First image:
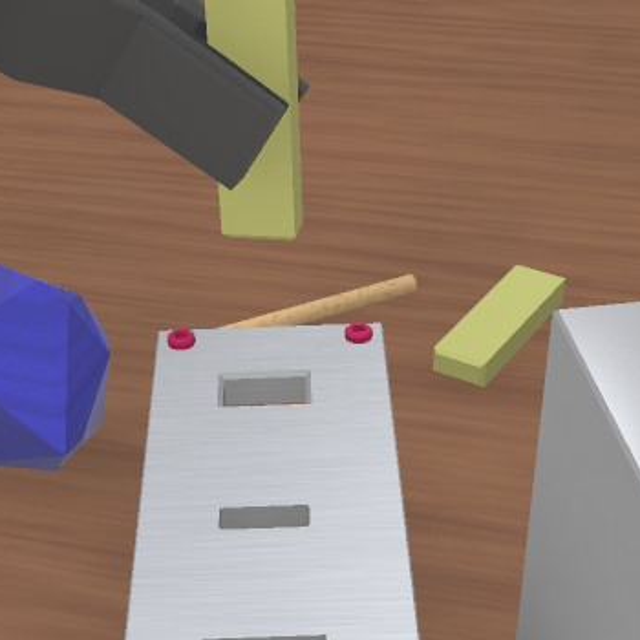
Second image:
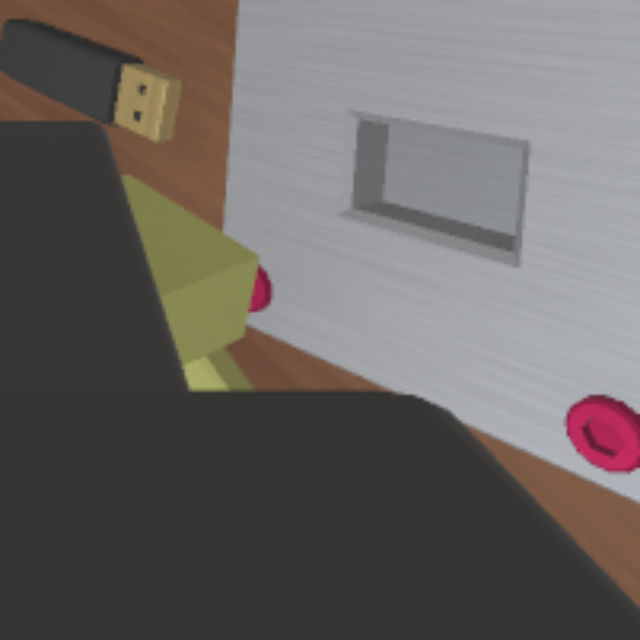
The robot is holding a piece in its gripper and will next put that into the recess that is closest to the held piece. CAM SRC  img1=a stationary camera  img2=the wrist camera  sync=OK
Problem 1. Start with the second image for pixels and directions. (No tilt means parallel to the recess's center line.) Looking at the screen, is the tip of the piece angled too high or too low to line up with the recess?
Too high
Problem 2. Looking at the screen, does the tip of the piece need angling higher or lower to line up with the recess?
Lower
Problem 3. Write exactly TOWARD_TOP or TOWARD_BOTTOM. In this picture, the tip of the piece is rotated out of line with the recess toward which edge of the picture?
TOWARD_TOP
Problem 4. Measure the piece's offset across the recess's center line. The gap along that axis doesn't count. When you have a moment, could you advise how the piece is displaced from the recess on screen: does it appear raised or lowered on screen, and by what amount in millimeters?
Lowered, 2 mm
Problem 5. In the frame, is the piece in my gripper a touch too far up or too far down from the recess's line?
down
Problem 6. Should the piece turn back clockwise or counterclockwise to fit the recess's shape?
counterclockwise
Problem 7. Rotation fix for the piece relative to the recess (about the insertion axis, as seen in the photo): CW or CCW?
CCW
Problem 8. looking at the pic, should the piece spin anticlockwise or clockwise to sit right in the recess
anticlockwise
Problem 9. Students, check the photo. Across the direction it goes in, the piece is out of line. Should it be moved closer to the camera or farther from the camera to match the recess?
Closer
